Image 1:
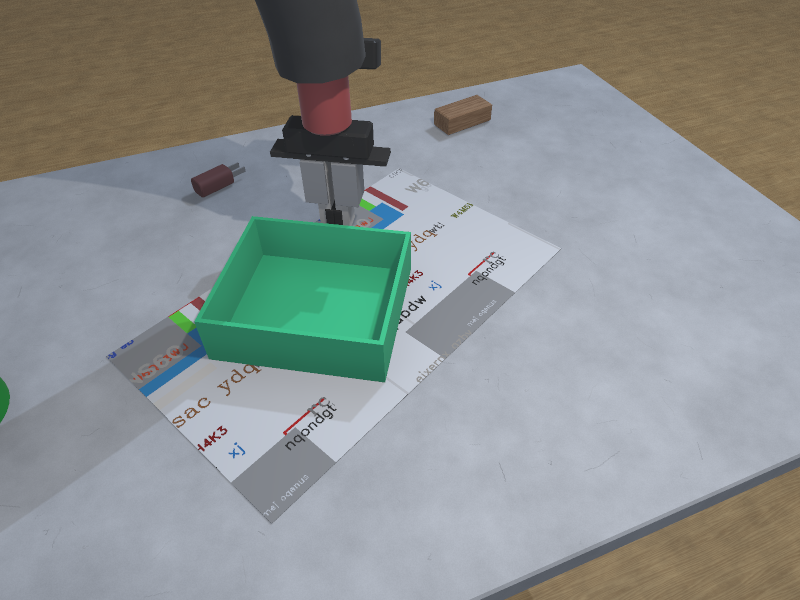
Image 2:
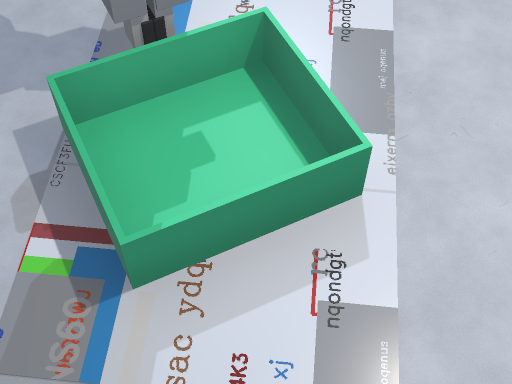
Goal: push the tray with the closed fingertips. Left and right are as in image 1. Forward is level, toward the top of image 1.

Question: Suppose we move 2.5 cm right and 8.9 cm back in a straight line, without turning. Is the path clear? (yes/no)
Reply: no
